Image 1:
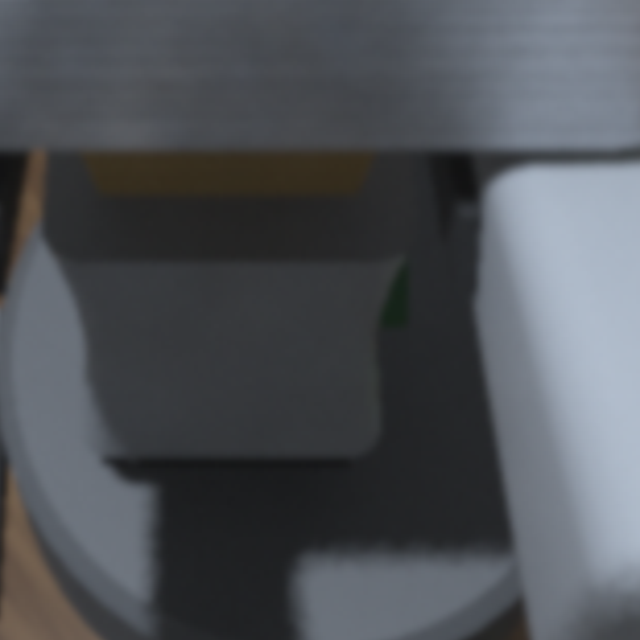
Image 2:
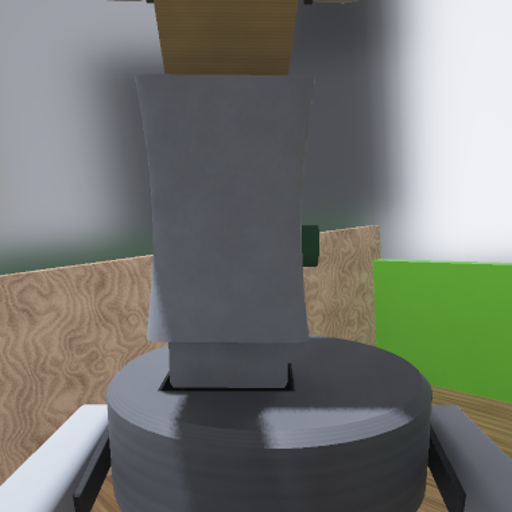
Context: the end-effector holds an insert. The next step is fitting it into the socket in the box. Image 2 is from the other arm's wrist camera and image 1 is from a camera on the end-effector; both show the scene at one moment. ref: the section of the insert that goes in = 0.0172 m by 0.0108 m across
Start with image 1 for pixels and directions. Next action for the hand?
It's lined up and straight, so guide it straight in.
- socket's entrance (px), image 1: [225, 381]
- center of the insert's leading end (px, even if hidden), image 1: [229, 388]
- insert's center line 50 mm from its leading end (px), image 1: [228, 78]
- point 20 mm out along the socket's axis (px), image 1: [222, 279]
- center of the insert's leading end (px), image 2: [231, 376]
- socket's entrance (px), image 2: [229, 376]
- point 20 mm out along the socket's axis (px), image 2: [227, 248]
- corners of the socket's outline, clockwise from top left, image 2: [174, 363], [289, 363], [292, 390], [159, 390]
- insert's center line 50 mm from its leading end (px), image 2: [228, 25]
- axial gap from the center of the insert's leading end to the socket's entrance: 0.2 mm
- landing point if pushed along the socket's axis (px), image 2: [231, 377]
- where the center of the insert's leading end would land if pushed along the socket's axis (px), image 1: [229, 389]
